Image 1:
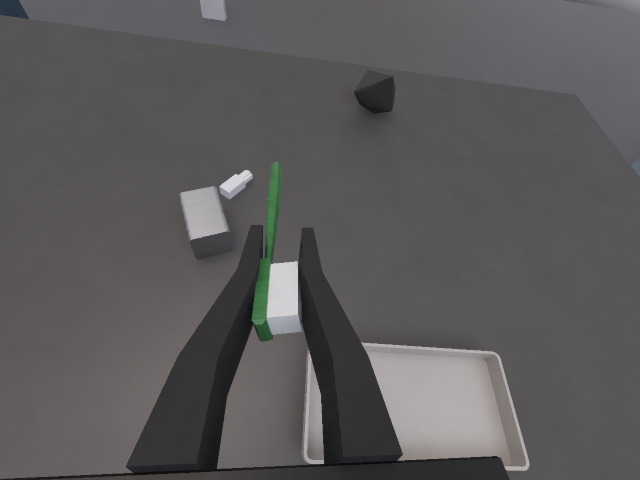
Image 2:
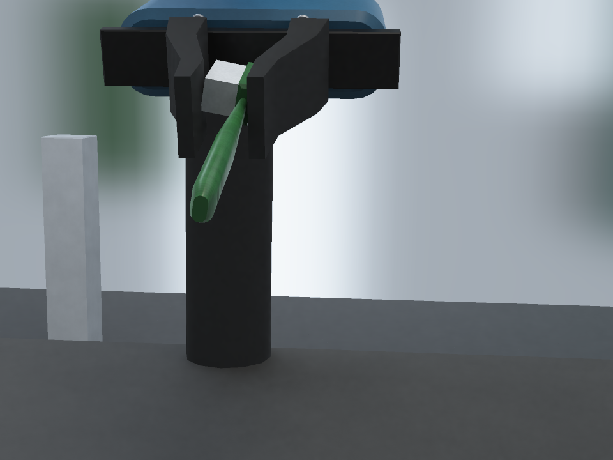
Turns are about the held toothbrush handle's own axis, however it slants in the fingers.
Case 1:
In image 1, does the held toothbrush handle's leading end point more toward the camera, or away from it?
Away
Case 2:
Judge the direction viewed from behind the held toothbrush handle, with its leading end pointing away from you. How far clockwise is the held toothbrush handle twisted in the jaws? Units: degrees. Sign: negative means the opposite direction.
-11
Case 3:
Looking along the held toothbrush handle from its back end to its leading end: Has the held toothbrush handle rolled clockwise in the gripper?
No
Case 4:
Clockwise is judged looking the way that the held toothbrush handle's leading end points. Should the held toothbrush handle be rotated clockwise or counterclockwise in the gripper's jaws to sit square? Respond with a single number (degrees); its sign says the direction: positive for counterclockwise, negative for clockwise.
-11
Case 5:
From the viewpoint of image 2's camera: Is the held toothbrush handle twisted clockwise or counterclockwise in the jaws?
Clockwise
